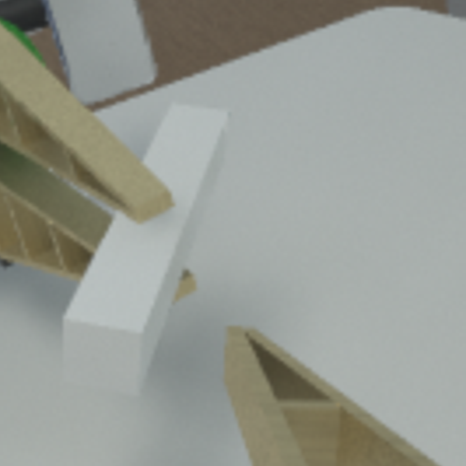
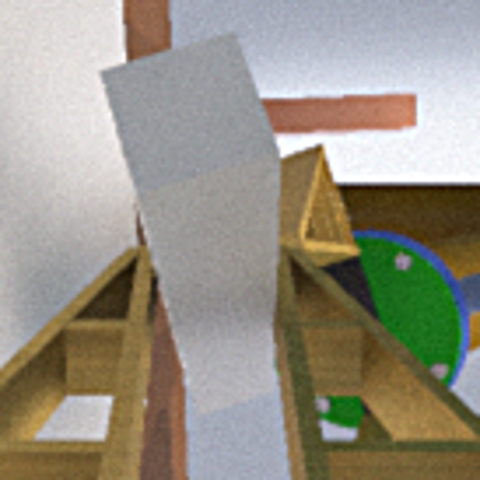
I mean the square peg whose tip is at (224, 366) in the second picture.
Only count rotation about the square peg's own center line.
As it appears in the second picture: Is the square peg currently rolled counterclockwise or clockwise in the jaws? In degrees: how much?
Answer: 17° counterclockwise

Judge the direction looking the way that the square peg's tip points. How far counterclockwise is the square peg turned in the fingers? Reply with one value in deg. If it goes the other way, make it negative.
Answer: 17

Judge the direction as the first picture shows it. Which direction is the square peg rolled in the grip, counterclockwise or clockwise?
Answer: Clockwise
